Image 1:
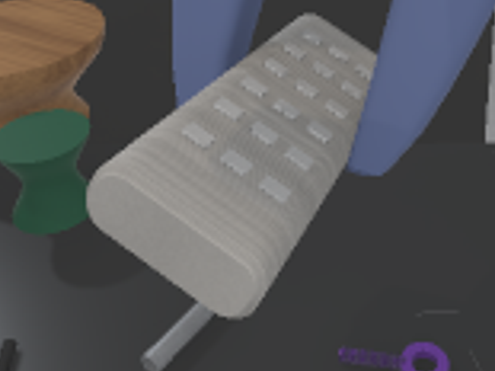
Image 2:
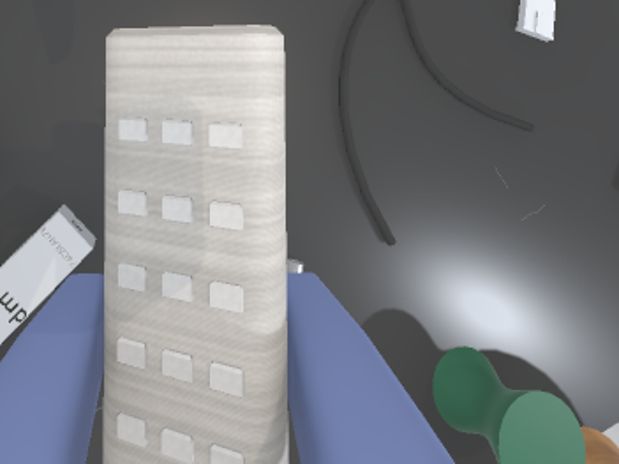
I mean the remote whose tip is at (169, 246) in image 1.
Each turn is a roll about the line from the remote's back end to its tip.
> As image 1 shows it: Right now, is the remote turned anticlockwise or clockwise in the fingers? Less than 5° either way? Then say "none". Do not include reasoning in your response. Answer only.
clockwise

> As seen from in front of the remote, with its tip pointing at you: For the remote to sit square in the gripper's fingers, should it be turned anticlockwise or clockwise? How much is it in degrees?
anticlockwise, 20°

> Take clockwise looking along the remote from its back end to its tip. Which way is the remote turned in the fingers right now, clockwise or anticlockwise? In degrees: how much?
anticlockwise, 20°
